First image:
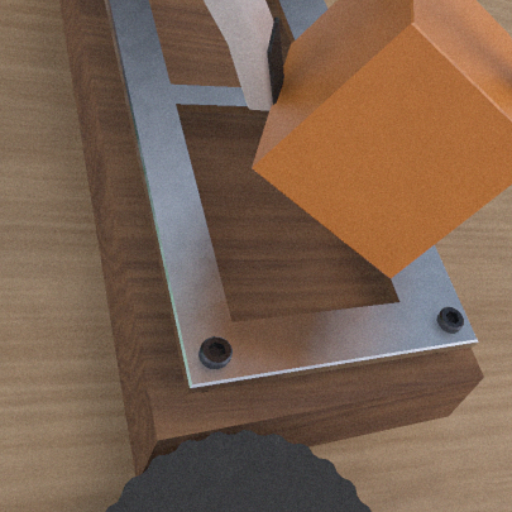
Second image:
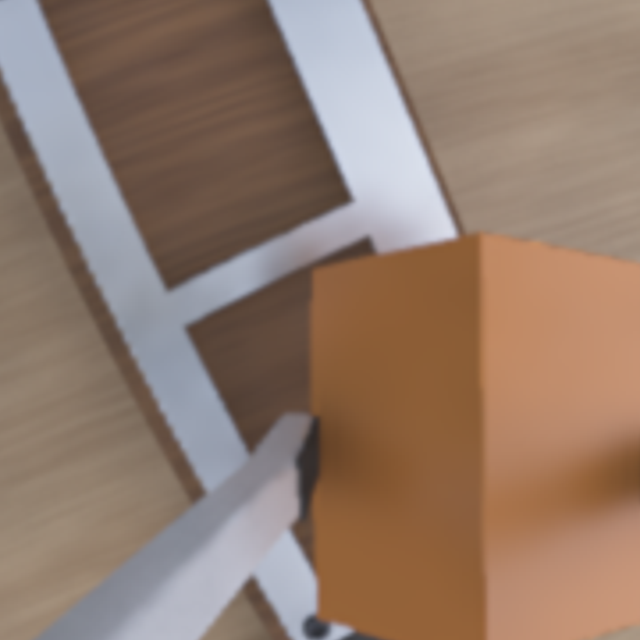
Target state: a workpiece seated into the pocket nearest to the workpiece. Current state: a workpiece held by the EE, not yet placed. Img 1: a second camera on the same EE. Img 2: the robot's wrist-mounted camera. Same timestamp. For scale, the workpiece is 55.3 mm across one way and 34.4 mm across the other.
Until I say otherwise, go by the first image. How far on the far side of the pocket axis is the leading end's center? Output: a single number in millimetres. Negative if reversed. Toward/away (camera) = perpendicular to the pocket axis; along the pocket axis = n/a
1
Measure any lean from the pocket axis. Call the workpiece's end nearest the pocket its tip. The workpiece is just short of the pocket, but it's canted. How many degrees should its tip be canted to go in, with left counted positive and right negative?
-20°
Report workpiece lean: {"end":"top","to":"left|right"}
{"end":"top","to":"right"}
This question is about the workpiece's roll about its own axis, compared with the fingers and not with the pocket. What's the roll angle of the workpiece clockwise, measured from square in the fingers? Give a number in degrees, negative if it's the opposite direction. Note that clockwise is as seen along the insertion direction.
-2
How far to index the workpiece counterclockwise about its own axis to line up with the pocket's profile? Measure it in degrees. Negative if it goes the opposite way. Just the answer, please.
30
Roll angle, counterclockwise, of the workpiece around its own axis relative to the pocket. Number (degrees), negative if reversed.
-30
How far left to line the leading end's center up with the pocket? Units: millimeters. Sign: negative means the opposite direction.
5
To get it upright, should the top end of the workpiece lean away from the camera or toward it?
toward
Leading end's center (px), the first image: (334, 150)
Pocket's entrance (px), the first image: (284, 199)
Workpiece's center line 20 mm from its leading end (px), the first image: (402, 91)
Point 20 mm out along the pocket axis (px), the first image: (313, 139)
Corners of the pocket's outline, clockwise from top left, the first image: (175, 103), (322, 108), (400, 302), (232, 322)
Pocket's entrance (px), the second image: (343, 419)
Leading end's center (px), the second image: (396, 442)
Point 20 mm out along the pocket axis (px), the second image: (369, 446)
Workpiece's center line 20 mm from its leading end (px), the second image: (478, 444)
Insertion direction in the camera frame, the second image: [-0.37, -0.25, 0.89]
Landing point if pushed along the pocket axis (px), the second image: (369, 417)
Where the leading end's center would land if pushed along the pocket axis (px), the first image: (305, 206)
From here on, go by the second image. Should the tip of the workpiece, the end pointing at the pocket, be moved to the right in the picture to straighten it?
Yes
